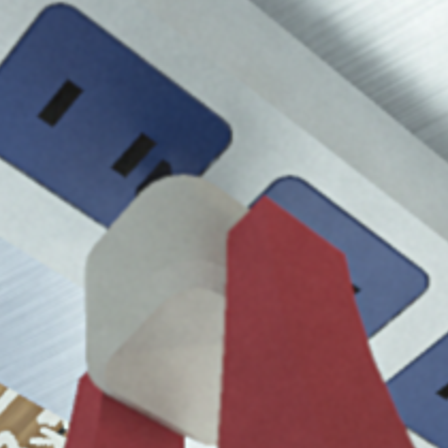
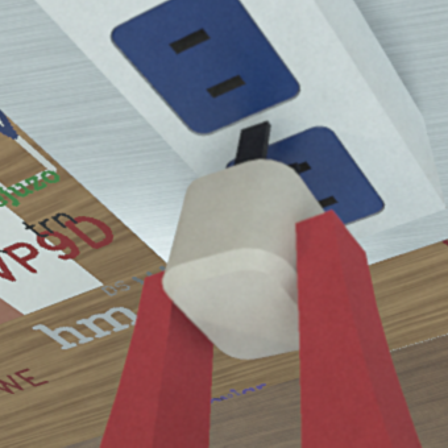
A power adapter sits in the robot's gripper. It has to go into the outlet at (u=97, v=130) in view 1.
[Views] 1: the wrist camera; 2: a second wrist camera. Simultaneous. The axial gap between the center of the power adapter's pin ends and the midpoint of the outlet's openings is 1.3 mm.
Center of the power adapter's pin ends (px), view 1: [187, 198]
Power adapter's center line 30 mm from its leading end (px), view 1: [205, 324]
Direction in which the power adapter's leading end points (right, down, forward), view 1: [-0.11, -0.62, 0.78]
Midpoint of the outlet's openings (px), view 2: [307, 188]
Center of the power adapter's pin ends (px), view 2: [271, 147]
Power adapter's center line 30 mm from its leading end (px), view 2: [253, 268]
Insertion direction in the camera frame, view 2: [0.00, -0.61, 0.79]
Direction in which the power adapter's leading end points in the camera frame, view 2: [0.11, -0.59, 0.80]
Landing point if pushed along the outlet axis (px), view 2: [271, 142]
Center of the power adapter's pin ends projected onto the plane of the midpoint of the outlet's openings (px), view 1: [187, 193]

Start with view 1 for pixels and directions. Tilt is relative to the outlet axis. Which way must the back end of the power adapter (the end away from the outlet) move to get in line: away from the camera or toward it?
Away from the camera

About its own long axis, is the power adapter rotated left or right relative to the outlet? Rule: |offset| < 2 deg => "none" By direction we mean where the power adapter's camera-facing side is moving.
none

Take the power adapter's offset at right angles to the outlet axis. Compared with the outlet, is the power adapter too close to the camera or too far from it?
Too far

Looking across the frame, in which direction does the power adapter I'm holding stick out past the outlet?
To the right.

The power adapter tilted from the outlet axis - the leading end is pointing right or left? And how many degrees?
Left, 6 deg

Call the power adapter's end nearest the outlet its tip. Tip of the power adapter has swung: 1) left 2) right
1
